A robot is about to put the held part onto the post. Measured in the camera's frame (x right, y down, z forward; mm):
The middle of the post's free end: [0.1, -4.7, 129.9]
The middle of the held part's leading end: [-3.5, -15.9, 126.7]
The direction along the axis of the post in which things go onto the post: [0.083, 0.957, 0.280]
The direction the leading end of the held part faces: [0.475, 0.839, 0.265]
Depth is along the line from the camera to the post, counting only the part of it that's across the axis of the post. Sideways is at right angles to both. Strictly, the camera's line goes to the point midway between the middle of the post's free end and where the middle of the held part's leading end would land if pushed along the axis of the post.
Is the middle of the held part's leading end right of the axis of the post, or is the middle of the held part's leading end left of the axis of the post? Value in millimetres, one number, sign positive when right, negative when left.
-3
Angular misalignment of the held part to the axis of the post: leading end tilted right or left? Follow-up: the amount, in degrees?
Right, 23.7°
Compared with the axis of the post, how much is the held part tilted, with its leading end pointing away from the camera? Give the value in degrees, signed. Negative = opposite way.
0.4
